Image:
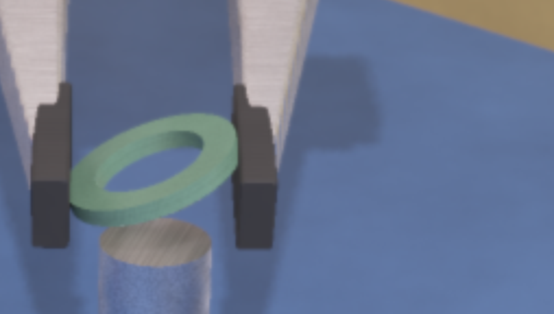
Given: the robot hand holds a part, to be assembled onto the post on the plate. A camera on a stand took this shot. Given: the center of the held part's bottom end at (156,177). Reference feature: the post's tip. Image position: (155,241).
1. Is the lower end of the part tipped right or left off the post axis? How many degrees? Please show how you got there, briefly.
Lower end at (156,177)
10 mm back along its center line: (140,137)
If it were straight, that would be at (157,134)
The difference has a component of 16.6 px left
At about 4.73 px/mm, that's 16.6 / 4.73 = 3.5 mm
Its back end leans asin(3.5 / 10) = 20° that way, so its lower end points right
=> right, 20 degrees
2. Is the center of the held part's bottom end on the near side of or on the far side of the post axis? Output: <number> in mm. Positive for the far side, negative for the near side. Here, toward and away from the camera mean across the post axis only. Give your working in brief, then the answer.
Lower end at (156,177), post at (155,241)
Gap along the axis ≈ 12.3 mm
Pushed straight on, it lands at (155,229)
Its miss has a component of 11.8 px to the far side
Scale that way ≈ 2.02 px/mm
Offset = 11.8 / 2.02 = 5.8 mm
=> 5.8
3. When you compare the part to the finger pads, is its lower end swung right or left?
right
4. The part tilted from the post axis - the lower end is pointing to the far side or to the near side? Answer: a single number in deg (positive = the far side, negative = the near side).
3
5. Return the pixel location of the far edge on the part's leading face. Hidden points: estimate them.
(155,138)
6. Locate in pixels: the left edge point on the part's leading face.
(71,204)
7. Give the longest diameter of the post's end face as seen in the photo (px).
112 px
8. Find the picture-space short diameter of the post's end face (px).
49 px
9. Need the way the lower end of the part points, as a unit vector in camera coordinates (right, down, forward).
[0.33, 0.82, 0.47]
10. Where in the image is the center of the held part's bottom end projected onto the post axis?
(156,188)
